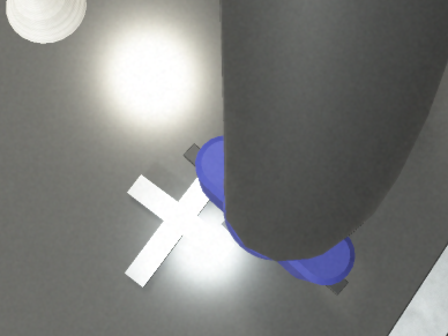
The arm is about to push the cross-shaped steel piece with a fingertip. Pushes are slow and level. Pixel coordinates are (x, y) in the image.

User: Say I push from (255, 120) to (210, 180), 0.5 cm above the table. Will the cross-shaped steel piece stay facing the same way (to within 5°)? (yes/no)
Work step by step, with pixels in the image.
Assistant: In the image, it goes mostly down.
The center of mass is at (180, 218).
The push's line passes through the center of mass.
Pushing down, through the center of mass, slides it with almost no turn.
Answer: yes
